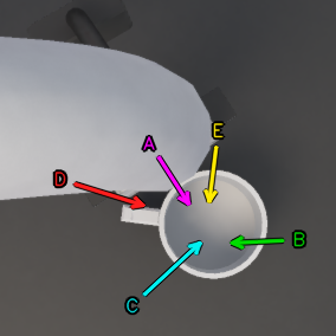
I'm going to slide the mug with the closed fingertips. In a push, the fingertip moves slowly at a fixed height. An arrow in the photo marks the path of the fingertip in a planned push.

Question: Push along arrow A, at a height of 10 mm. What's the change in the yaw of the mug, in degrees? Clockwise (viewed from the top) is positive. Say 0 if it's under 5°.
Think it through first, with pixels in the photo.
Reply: The push goes from (159, 157) to (188, 203).
In the photo, it goes mostly down.
The center of mass is at (203, 223).
The push's line passes through the center of mass.
Pushing down, through the center of mass, slides it with almost no turn.
Answer: 0
